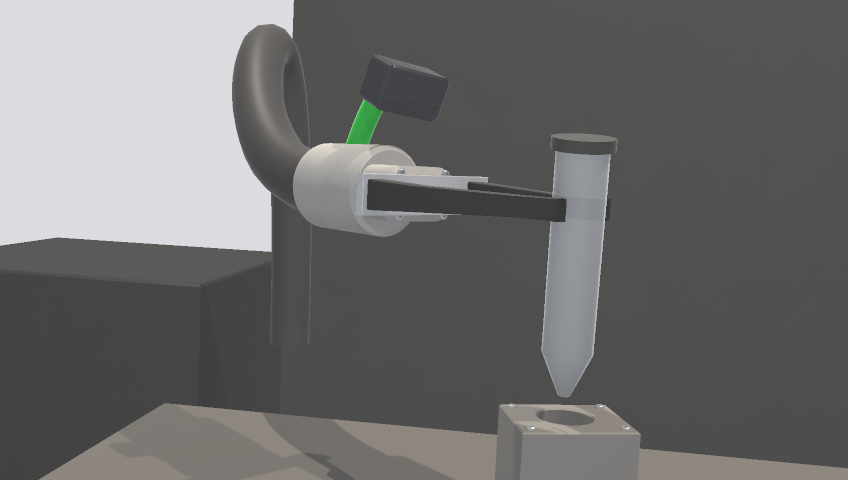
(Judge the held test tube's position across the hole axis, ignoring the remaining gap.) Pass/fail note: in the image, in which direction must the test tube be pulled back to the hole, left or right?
Right
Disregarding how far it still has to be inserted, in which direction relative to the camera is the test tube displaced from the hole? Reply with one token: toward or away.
away
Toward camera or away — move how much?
4 mm toward the camera.
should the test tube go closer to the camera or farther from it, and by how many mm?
closer to the camera, 4 mm
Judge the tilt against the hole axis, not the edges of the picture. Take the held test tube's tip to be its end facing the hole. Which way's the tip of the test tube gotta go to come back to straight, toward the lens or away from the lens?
Toward
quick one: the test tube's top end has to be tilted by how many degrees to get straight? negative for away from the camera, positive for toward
-9°
